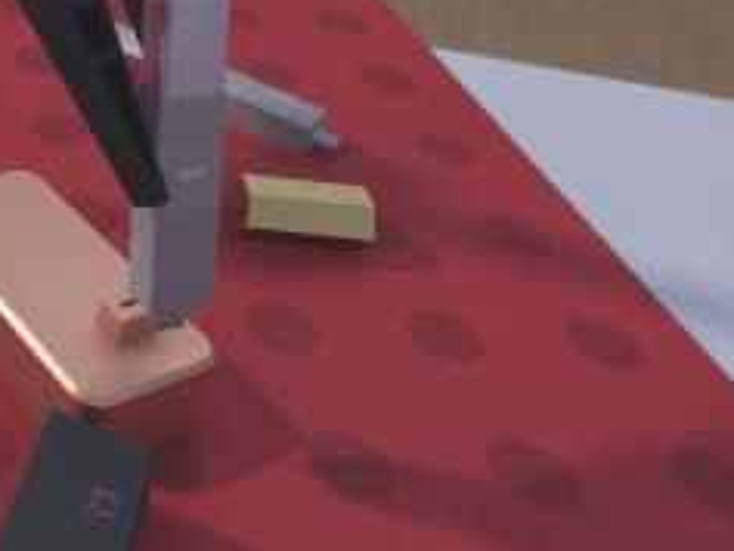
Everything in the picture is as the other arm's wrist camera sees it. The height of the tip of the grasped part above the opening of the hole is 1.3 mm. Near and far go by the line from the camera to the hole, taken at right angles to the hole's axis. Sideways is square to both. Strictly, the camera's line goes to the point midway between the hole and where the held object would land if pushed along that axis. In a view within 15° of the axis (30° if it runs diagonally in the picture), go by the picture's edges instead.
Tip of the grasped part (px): (168, 328)
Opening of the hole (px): (134, 301)
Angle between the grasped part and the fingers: 25 degrees
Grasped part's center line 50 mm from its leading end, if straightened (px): (213, 106)
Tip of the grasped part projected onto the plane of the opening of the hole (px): (167, 333)
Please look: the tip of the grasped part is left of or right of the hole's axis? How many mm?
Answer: Right, 7.2 mm
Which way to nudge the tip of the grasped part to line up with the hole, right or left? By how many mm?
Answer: Left, 7.2 mm
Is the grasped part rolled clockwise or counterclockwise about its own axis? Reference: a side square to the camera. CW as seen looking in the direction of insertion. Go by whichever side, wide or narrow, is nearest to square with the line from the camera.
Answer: Counterclockwise
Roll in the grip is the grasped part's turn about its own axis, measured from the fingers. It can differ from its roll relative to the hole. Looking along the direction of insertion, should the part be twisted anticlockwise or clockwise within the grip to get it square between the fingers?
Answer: anticlockwise
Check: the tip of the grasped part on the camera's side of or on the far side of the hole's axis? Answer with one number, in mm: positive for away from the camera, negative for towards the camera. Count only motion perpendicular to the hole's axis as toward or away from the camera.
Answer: -6.2
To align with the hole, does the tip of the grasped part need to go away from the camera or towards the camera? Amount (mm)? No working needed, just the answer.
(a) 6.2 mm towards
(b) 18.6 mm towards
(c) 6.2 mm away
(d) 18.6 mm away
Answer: c
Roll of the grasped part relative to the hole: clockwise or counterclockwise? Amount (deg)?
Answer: Unclear from this view: probably between 21 degrees clockwise and 15 degrees counterclockwise. I'd look again from closer, or from another side.
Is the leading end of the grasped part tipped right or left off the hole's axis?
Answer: Right
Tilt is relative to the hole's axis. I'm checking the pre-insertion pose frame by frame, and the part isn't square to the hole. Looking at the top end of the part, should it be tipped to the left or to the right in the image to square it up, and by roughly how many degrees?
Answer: To the right, about 7°
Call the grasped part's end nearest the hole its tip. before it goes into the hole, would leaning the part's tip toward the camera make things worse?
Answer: yes
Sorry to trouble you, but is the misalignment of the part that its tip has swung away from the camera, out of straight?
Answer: No
